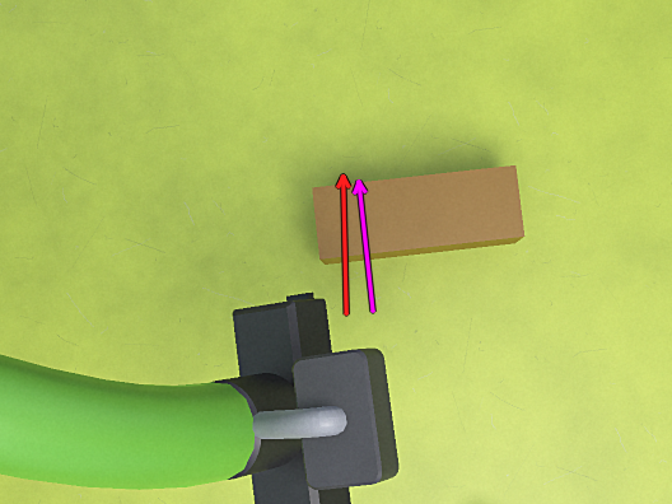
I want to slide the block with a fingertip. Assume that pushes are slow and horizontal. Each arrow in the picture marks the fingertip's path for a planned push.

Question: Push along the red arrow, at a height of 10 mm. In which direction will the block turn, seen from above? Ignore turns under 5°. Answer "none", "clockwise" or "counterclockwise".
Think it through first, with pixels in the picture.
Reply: The push goes from (346, 313) to (343, 176).
In the picture, it goes mostly up.
The center of mass is at (417, 216).
The push's line passes left of the center of mass.
Pushing up, left of the center of mass, turns it clockwise.
Answer: clockwise
